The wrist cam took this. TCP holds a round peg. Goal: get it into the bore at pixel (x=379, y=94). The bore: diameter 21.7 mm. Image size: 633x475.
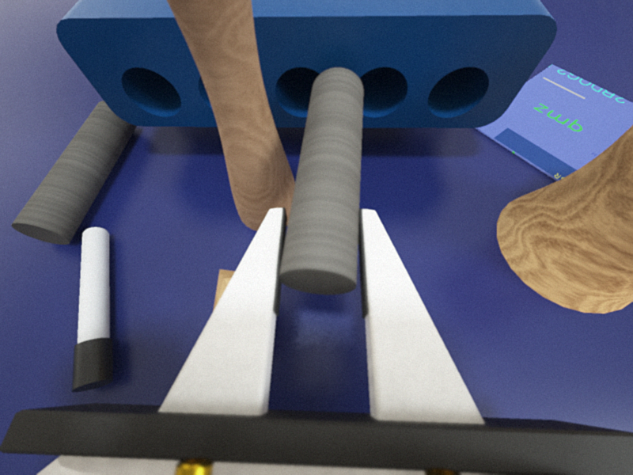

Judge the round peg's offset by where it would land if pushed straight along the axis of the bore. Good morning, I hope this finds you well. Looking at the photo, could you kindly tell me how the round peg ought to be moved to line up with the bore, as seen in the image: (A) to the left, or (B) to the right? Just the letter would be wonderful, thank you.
B
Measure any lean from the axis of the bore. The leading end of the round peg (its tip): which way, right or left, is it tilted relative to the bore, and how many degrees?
Right, 4.5°
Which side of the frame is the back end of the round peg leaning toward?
Left
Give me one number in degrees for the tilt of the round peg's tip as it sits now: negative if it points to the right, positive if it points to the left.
-4.5°
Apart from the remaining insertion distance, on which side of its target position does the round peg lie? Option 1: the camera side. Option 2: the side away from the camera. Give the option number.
1
